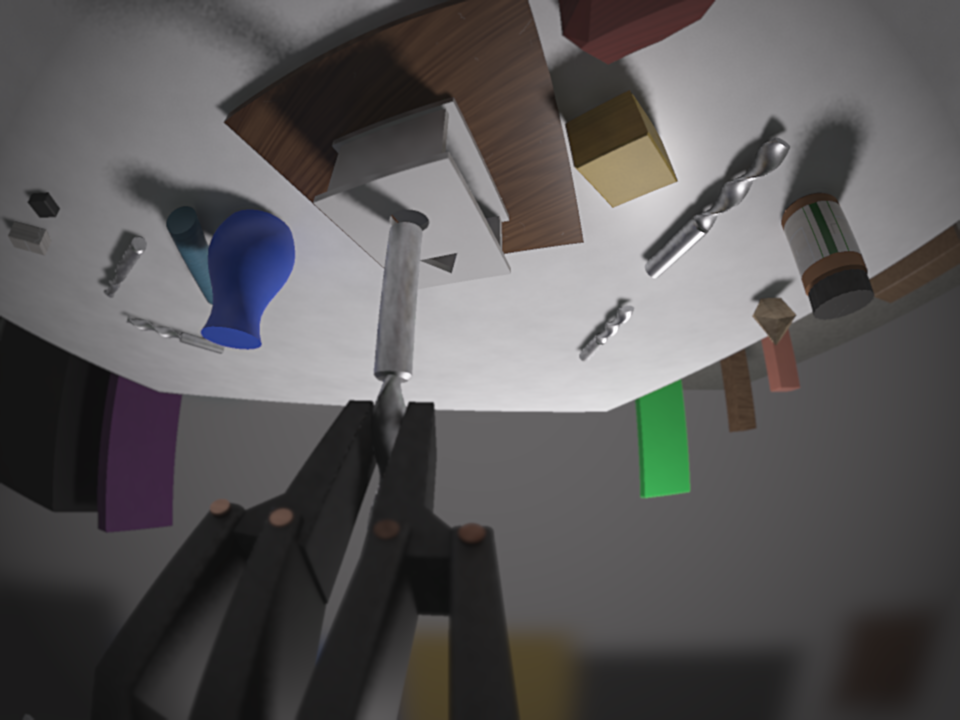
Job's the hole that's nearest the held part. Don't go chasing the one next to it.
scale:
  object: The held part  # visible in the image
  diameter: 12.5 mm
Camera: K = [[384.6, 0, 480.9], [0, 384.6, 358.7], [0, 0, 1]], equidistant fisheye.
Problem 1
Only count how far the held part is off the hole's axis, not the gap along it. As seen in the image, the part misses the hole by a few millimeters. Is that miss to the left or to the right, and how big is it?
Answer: To the left, 0.9 mm

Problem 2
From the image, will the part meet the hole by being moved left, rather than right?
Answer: No

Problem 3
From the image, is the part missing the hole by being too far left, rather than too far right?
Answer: Yes
